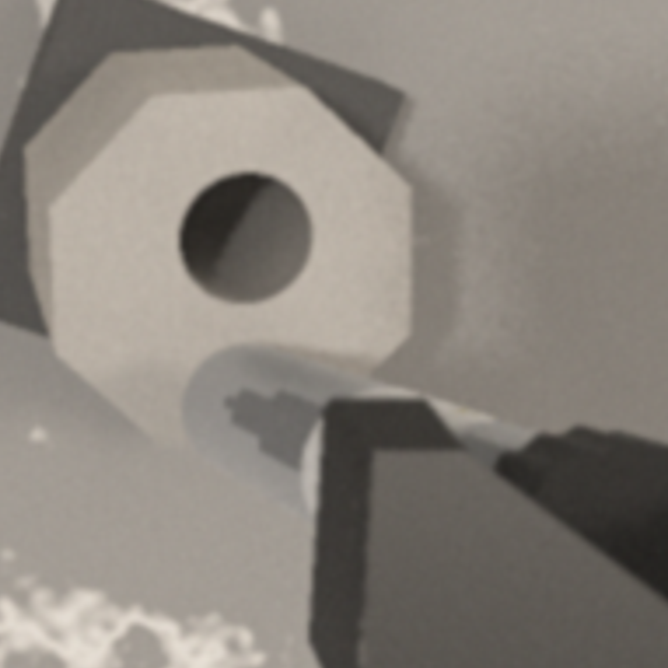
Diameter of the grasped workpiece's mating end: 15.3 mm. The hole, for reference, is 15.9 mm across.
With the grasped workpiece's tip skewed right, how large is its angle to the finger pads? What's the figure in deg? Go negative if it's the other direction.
-4.5
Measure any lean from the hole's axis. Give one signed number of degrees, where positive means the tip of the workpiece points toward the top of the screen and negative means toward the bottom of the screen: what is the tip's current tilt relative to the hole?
-8.7
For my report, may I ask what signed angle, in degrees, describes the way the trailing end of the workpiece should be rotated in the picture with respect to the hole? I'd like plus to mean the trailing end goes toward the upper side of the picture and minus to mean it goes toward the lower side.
-8.7°
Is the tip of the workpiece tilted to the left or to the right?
The tip is tilted to the left.
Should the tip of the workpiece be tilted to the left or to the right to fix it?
The tip should be tilted to the right.
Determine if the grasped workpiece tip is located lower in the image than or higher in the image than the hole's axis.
lower
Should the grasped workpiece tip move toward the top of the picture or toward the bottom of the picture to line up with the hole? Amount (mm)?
19 mm up
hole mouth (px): (245, 238)
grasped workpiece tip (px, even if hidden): (244, 408)
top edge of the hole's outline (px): (248, 171)
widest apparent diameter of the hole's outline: 137 px
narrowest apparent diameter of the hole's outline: 130 px
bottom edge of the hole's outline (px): (242, 304)
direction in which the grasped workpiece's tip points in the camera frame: [-0.07, -0.11, 0.99]
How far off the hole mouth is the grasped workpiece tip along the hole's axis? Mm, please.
Hard to tell from nearly end-on: about 0 to 16 mm. A side view would settle it.
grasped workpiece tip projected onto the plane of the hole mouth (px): (234, 391)
